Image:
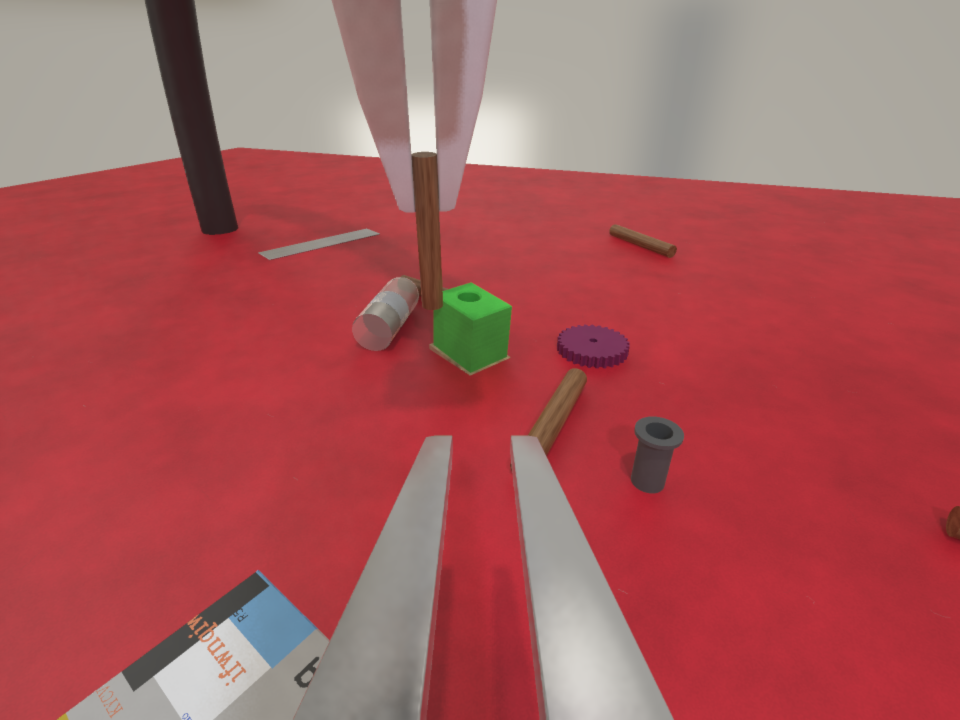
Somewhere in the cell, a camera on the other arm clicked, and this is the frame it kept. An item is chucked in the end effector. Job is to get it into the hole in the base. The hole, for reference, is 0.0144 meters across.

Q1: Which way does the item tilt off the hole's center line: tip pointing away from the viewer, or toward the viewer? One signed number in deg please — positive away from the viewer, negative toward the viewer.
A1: 0

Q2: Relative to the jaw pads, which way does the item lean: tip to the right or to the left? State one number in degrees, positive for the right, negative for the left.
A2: 0

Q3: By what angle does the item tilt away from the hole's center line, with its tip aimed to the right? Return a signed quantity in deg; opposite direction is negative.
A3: +3

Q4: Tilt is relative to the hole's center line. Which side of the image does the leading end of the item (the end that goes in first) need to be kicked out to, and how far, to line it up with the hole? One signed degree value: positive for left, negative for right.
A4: 3°

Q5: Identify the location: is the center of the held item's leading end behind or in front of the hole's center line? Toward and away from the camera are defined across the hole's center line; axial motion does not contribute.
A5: in front

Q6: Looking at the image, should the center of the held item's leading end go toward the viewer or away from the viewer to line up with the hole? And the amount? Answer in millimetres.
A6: 14.5 mm away

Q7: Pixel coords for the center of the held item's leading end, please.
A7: (432,305)

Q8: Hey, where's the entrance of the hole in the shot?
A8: (469,295)

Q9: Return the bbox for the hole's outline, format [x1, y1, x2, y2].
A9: [457, 290, 480, 301]

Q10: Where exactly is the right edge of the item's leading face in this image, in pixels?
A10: (443,304)

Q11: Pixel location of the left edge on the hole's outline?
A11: (457,295)

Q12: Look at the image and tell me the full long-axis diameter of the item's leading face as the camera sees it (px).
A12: 21

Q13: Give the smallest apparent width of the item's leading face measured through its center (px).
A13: 10

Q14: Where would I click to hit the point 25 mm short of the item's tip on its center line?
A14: (430,267)

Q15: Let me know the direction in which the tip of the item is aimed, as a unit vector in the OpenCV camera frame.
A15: [0.00, 0.82, 0.57]

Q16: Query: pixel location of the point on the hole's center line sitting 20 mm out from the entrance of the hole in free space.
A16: (470,266)

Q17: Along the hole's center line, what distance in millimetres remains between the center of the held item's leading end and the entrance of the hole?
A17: 0.5 mm

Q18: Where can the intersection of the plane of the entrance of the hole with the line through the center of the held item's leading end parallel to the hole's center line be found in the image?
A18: (432,305)
